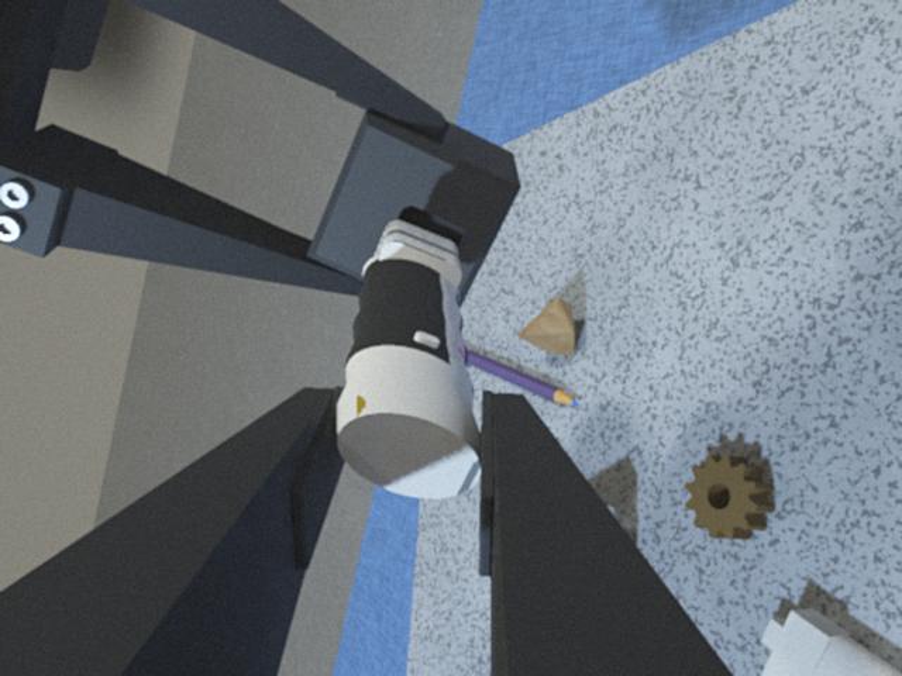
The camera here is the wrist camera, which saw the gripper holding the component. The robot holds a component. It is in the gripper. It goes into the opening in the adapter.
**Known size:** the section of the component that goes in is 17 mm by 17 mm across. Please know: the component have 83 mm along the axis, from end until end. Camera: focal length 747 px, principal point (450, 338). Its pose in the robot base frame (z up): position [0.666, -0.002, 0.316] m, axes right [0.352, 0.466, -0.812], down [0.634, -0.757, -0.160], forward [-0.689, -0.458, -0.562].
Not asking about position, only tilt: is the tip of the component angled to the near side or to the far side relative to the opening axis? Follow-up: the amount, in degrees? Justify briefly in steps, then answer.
Tip at (411, 258)
50 mm back along its center line: (410, 349)
If it were straight, that would be at (383, 337)
The difference has a component of 2.8 px to the far side
At about 5.46 px/mm, that's 2.8 / 5.46 = 0.5 mm
Its tail end leans asin(0.5 / 50) = 1° that way, so its tip points to the near side
So: Near side, 1°
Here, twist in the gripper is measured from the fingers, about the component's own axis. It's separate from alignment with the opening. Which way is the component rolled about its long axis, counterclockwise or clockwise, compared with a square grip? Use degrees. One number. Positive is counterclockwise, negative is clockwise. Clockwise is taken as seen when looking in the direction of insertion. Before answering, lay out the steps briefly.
Across its tip, its midline runs from (386, 248) to (436, 268)
Square in the fingers, that would run from (384, 259) to (439, 258)
So it's rolled about 23° clockwise
So: -23
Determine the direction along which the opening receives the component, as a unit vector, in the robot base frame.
[-0.85, -0.13, -0.50]
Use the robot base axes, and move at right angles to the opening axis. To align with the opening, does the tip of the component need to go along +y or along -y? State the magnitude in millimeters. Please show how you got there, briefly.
Move right ≈ 1.8 mm, along [0.48, 0.16, -0.86]
Move to the far side ≈ -0.2 mm, along [0.19, -0.98, -0.07]
y: 1.8 × 0.16 + -0.2 × -0.98 = 0.5 mm
So: +y, 0.5 mm
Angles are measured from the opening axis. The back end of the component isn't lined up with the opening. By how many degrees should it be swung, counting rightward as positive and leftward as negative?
-6°
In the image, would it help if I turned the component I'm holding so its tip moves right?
Yes
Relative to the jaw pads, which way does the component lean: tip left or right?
Left
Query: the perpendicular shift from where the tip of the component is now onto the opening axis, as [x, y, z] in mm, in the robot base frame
[0.8, 0.5, -1.6]
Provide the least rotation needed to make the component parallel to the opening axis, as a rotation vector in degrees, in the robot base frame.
[1, -6, 0]
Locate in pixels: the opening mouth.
(423, 249)
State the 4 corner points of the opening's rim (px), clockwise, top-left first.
(405, 201), (470, 232), (440, 294), (376, 264)
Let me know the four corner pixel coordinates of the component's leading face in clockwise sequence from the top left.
(396, 223), (447, 244), (426, 292), (376, 272)
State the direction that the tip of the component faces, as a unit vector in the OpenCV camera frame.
[-0.05, -0.40, 0.91]
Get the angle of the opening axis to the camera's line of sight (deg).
15°
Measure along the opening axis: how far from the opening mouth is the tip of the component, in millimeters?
10.6 mm
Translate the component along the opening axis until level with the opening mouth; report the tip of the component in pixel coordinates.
(415, 247)
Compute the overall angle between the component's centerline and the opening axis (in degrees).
6°
